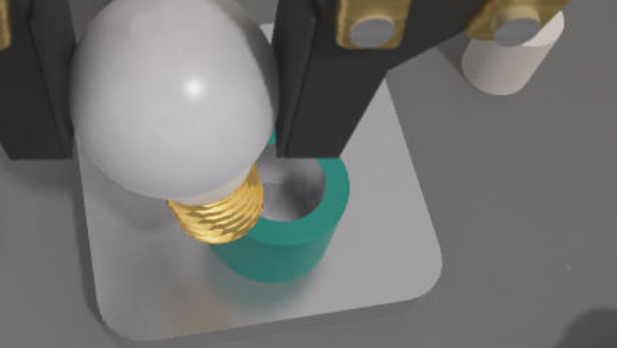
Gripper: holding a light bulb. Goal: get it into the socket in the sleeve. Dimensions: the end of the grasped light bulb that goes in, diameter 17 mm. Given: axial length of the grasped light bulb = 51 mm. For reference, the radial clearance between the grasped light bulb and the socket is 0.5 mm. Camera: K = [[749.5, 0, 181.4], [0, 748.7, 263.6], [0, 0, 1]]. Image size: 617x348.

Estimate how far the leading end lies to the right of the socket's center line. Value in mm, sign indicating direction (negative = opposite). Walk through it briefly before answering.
Leading end at (219, 204), socket at (281, 181)
Gap along the axis ≈ 10.4 mm
Pushed straight in, it lands at (217, 228)
Its miss has a component of 53.9 px to the left
Scale that way ≈ 5.02 px/mm
Offset = 53.9 / 5.02 = 10.7 mm
So: -10.7
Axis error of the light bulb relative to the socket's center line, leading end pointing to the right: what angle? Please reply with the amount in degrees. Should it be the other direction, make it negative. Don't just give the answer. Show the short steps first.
Leading end at (219, 204)
50 mm back along its center line: (147, 28)
If it were straight, that would be at (241, 17)
The difference has a component of 90.5 px to the left
At about 8.05 px/mm, that's 90.5 / 8.05 = 11.2 mm
Its upper end leans asin(11.2 / 50) = 13° that way, so its leading end points to the right
So: 13
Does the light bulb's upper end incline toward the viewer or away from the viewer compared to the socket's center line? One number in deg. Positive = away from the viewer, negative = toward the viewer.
-3
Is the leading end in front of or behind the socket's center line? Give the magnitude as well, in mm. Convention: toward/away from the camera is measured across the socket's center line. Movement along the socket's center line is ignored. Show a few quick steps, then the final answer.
Leading end at (219, 204), socket at (281, 181)
Gap along the axis ≈ 10.4 mm
Pushed straight in, it lands at (217, 228)
Its miss has a component of 57.7 px toward the viewer
Scale that way ≈ 4.44 px/mm
Offset = 57.7 / 4.44 = 13.0 mm
So: 13.0 mm in front
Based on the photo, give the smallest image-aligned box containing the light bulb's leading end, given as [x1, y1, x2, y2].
[179, 167, 261, 242]
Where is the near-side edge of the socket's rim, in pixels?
(274, 220)
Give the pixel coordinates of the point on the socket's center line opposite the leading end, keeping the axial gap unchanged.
(288, 154)
